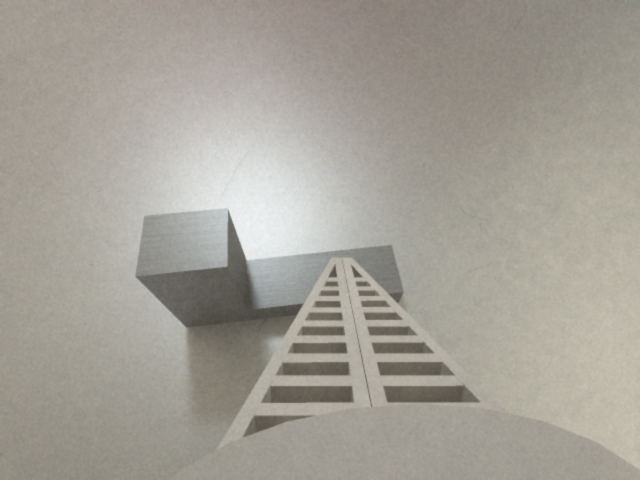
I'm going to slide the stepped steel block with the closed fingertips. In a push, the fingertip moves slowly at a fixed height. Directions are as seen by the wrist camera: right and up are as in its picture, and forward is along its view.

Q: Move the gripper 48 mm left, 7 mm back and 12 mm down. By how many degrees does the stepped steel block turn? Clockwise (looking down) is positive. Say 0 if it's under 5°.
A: 14
